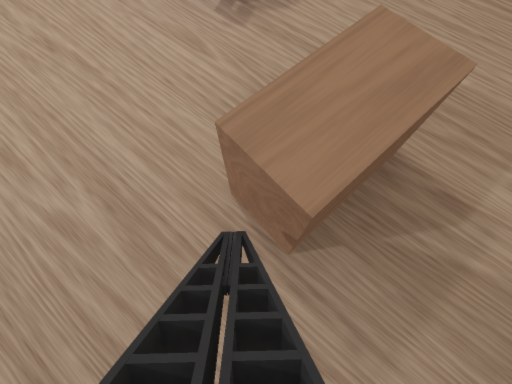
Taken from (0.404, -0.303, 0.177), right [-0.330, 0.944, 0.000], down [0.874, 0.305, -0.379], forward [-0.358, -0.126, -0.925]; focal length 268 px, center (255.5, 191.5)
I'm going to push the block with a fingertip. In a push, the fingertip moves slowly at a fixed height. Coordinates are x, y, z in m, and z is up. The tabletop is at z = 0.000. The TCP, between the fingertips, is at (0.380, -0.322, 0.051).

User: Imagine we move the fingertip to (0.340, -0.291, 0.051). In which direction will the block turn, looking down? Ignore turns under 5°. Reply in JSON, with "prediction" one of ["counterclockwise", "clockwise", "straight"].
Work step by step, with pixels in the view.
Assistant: The push goes from (233, 235) to (318, 182).
In the view, it goes mostly right.
The center of mass is at (329, 141). Projected to the push's height, it's at (334, 132).
The push's line passes below the center of mass.
Pushing right, below the center of mass, turns it counterclockwise.
Answer: {"prediction": "counterclockwise"}
